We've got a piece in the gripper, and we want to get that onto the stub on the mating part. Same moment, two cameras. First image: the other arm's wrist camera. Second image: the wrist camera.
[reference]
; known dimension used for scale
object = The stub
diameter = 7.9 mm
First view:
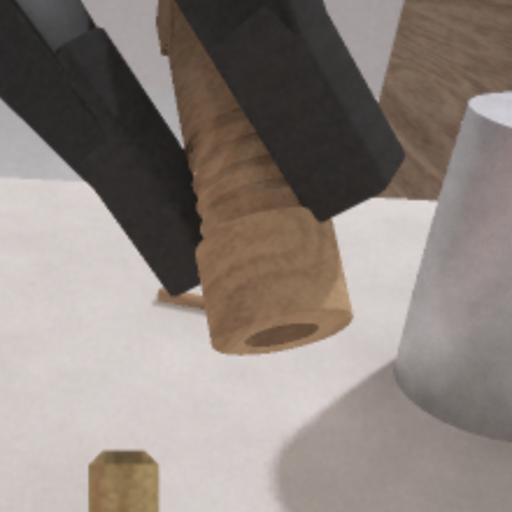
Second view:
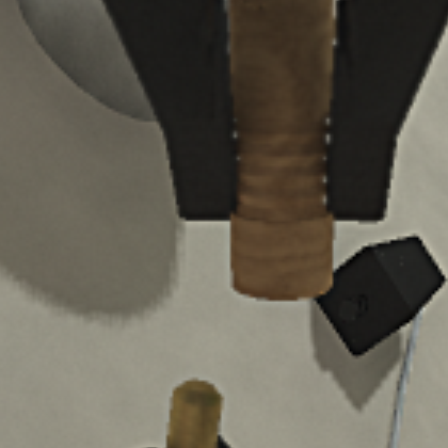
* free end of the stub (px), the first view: (123, 450)
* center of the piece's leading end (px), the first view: (281, 335)
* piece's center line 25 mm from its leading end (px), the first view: (243, 142)
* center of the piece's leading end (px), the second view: (281, 285)
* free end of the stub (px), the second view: (199, 385)
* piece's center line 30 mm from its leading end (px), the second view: (281, 78)
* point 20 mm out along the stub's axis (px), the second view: (217, 255)
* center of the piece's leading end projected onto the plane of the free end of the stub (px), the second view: (268, 363)
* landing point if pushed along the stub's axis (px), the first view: (283, 450)

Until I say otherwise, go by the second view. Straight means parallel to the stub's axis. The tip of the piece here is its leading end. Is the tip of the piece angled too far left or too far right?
Too far right

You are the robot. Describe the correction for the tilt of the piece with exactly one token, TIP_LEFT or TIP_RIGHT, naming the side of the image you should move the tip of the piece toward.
TIP_LEFT

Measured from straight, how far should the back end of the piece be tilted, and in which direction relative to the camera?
2°, away from the camera

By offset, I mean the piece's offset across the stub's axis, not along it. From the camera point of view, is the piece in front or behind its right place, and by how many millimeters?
Behind, 15.3 mm

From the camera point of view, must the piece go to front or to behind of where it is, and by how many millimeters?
To front, 15.3 mm
